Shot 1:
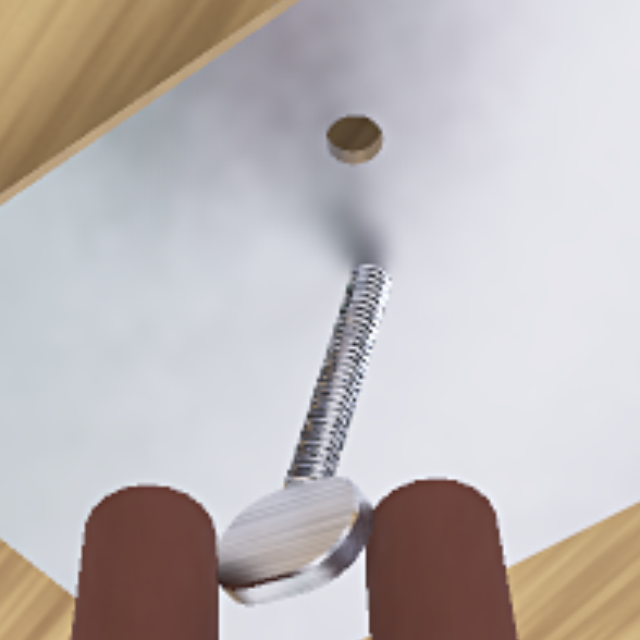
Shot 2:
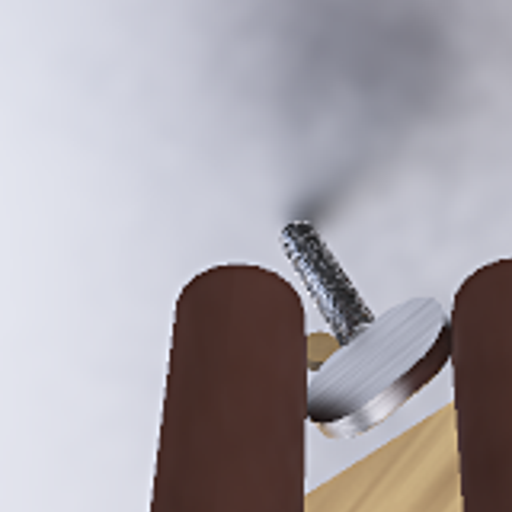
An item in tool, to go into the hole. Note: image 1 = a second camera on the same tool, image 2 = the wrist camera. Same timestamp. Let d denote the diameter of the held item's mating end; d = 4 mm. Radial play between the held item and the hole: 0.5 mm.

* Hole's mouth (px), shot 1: [354, 140]
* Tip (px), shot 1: [371, 279]
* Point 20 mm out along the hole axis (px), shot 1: [364, 281]
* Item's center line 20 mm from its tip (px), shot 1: [322, 437]
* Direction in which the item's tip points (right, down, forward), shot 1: [0.22, -0.76, 0.60]
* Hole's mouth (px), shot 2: [320, 352]
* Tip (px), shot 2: [298, 237]
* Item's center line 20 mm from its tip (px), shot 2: [347, 315]
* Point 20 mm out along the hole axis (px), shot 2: [316, 459]
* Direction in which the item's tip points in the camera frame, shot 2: [-0.28, -0.40, 0.87]
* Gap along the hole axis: 1.2 mm
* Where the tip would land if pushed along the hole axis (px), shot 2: [298, 232]
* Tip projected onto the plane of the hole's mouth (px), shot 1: [370, 271]
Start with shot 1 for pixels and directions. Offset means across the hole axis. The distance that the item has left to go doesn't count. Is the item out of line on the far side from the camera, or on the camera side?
On the far side from the camera, 14.4 mm.
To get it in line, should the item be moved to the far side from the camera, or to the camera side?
To the camera side, 14.4 mm.
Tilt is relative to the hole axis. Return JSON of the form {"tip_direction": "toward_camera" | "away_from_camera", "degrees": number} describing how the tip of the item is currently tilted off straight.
{"tip_direction": "toward_camera", "degrees": 4}
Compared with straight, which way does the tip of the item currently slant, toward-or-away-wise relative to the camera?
Toward the camera
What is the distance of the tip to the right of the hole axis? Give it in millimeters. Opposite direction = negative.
+0.6
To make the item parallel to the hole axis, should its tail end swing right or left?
Right
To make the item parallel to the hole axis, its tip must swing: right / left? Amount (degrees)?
15° left
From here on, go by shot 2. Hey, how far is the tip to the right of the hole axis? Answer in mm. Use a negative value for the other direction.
-2.8
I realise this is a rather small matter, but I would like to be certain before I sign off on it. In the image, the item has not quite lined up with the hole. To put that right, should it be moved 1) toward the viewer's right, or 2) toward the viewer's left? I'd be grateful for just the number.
1
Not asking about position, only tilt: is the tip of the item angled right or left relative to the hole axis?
Left
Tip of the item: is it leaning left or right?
Left.
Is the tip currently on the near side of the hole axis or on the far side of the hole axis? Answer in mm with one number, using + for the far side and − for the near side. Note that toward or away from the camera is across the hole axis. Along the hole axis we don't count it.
-14.1
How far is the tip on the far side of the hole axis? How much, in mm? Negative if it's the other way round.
-14.1
